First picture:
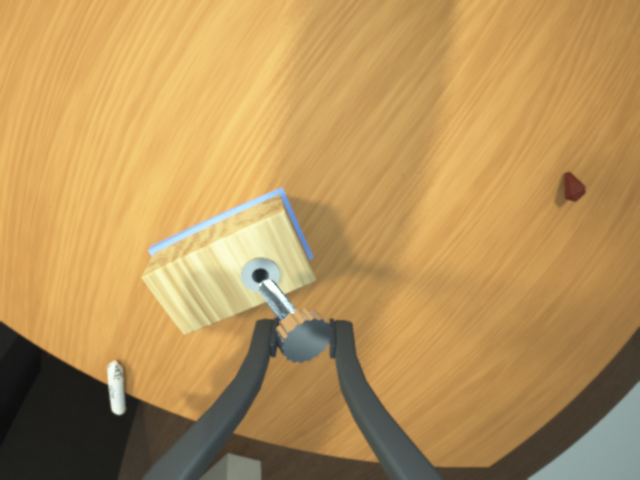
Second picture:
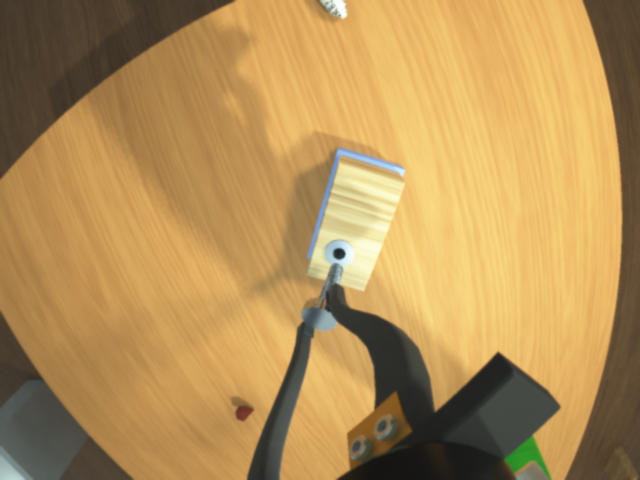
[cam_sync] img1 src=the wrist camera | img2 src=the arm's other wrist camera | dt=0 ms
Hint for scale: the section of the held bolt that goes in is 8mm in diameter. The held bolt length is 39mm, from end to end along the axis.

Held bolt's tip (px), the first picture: (267, 286)
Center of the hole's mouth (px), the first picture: (260, 275)
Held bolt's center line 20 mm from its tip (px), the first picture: (285, 311)
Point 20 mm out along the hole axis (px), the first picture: (262, 300)
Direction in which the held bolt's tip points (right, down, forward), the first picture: [-0.47, -0.37, 0.80]
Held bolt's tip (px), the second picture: (337, 267)
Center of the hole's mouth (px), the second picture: (339, 253)
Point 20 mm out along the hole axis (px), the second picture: (336, 269)
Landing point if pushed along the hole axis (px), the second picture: (338, 258)
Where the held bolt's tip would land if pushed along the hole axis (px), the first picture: (265, 272)
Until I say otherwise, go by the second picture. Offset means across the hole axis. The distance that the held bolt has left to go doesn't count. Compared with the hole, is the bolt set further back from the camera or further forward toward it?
Further back
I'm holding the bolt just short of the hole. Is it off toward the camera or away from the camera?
It's off away from the camera.
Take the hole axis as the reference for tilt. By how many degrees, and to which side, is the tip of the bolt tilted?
8° to the right
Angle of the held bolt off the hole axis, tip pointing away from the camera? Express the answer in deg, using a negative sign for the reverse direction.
-15
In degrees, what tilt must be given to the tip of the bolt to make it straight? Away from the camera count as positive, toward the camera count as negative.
+15°
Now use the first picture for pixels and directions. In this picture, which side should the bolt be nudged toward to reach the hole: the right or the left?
It should be nudged toward the left.
